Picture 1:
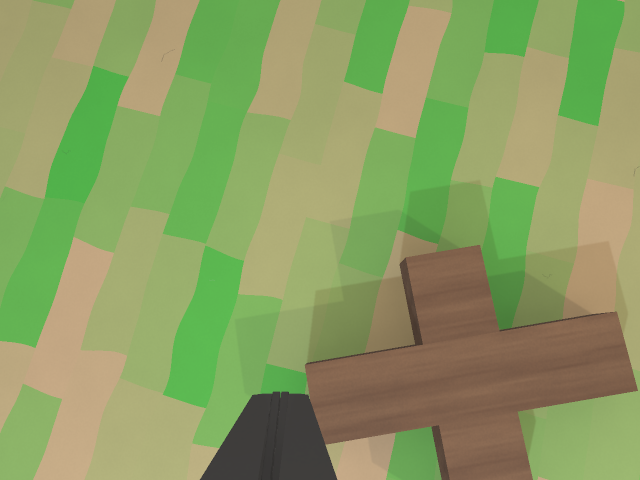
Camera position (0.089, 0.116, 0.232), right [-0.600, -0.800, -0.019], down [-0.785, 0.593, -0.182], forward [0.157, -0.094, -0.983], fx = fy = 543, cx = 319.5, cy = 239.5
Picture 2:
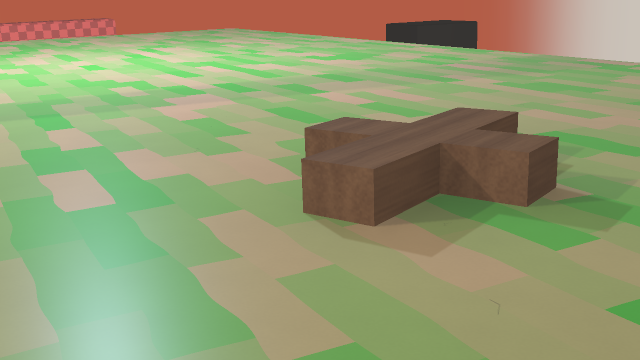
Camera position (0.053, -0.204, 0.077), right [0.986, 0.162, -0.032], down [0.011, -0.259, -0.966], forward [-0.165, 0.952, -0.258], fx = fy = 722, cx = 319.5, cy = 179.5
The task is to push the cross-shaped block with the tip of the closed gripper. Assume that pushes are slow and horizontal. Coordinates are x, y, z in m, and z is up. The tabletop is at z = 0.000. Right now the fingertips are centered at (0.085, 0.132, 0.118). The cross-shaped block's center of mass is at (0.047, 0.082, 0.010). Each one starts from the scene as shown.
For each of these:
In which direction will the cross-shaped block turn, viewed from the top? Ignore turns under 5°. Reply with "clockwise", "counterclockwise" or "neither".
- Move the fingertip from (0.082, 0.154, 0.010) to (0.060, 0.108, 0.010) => neither
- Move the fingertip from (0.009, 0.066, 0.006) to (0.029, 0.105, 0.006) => clockwise
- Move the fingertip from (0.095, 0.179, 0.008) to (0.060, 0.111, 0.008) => neither
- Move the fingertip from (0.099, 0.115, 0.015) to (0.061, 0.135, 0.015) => counterclockwise
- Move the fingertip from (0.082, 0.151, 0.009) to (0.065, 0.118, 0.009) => neither
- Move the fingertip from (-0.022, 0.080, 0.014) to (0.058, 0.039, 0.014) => counterclockwise
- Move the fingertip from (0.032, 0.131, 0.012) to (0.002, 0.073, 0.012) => counterclockwise
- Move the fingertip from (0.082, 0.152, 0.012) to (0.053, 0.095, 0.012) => neither
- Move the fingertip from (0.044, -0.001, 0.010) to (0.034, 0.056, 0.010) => clockwise
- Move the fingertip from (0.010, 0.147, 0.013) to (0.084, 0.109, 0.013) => clockwise
